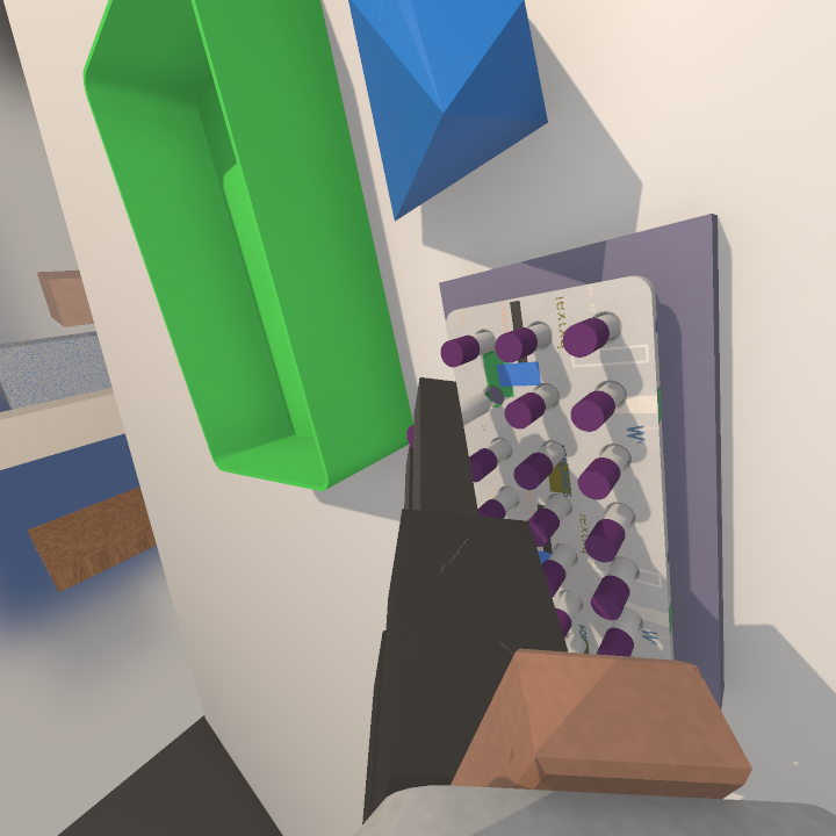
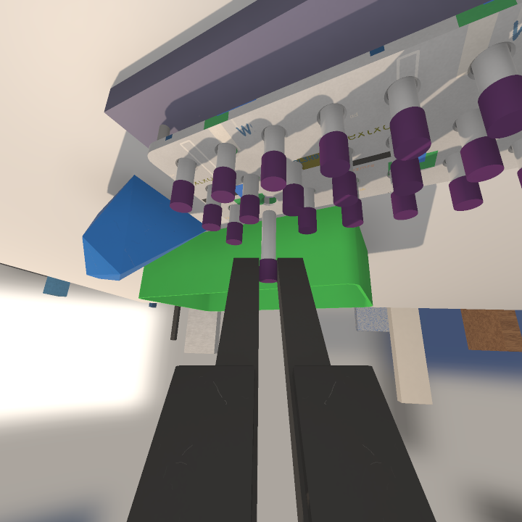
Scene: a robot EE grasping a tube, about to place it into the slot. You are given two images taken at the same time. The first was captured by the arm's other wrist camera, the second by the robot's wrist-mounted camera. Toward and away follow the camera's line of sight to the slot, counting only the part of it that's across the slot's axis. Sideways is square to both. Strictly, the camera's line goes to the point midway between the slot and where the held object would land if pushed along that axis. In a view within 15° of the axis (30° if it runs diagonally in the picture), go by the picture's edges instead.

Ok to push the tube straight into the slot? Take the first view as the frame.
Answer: Yes. It's lined up and straight, so guide it straight in.
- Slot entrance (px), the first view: (493, 397)
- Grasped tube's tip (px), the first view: (482, 403)
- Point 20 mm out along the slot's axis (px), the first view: (466, 412)
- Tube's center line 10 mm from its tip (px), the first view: (469, 410)
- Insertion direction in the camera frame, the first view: [0.63, -0.31, 0.71]
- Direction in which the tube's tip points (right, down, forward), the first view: [0.63, -0.32, 0.71]
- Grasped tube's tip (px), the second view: (269, 213)
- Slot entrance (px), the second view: (269, 201)
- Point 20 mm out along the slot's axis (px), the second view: (268, 232)
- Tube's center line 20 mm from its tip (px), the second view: (268, 244)
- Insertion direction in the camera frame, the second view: [0.03, -0.95, 0.30]
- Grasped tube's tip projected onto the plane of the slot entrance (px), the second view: (269, 201)
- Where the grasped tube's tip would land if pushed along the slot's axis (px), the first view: (492, 397)

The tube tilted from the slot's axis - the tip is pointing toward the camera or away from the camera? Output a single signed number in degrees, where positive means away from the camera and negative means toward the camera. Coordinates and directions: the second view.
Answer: 0
